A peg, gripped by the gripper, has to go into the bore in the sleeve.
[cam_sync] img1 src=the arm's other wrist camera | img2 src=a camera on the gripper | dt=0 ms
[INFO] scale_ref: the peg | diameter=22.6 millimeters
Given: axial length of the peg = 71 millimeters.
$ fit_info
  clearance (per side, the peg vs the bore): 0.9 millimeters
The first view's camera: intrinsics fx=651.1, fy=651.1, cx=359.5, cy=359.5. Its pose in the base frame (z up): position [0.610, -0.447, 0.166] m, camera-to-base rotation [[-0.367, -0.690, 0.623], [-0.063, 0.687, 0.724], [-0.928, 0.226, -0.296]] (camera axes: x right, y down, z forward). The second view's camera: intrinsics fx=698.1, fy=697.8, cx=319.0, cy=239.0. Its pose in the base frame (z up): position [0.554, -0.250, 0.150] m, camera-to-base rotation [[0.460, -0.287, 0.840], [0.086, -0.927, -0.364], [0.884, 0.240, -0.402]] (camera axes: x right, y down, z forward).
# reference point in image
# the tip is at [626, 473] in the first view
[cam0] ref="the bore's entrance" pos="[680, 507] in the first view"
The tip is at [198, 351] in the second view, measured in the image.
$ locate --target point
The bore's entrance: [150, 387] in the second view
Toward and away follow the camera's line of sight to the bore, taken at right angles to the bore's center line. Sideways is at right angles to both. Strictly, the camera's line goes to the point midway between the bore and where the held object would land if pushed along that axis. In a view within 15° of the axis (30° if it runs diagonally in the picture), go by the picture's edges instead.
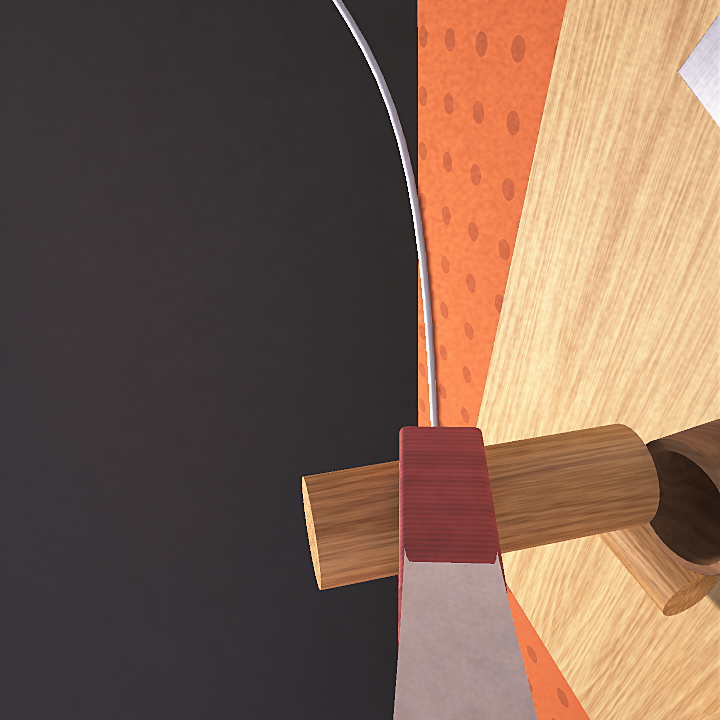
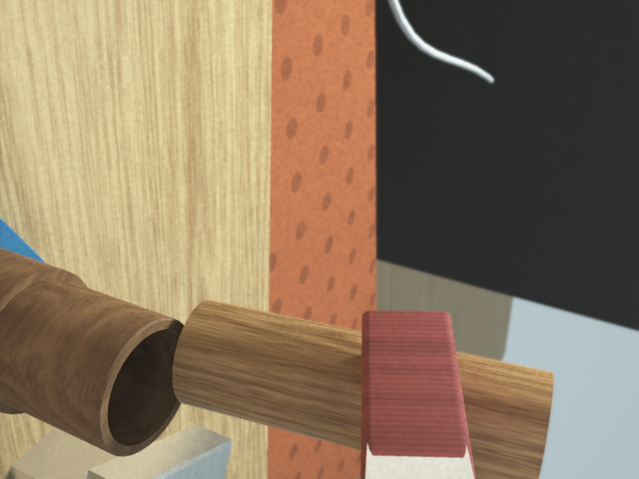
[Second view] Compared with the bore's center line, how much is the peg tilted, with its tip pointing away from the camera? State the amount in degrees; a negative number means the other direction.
-6

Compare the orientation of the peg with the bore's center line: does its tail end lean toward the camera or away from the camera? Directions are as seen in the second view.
Away

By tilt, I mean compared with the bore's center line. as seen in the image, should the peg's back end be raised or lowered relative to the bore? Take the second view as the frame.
it should be lowered.

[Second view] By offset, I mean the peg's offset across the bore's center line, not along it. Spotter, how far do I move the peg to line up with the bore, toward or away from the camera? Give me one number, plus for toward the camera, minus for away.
+7.3 mm

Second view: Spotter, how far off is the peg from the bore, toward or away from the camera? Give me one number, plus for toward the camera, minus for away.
-7.3 mm

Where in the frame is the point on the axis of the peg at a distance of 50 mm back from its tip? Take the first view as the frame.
[411, 513]

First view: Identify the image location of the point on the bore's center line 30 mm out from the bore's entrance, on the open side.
[560, 552]

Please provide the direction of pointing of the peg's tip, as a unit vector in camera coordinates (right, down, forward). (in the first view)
[0.97, -0.14, 0.18]

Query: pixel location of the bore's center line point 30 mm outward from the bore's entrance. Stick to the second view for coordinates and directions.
[277, 439]

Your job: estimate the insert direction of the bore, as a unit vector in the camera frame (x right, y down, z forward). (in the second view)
[-0.88, -0.24, 0.40]

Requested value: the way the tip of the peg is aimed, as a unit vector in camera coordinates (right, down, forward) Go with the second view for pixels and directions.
[-0.95, -0.17, 0.28]

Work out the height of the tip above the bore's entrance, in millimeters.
3.0 mm

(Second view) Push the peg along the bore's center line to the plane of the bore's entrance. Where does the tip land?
[187, 347]

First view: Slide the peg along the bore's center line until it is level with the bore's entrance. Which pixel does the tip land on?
[637, 470]

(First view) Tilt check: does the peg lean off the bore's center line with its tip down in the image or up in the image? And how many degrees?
Down, 8°

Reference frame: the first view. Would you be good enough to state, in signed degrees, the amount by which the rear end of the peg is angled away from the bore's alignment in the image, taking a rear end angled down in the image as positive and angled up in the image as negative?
-8°

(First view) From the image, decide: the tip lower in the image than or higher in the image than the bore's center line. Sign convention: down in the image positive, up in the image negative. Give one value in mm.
-10.1

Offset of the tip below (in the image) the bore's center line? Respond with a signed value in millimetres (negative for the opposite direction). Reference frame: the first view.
-10.1
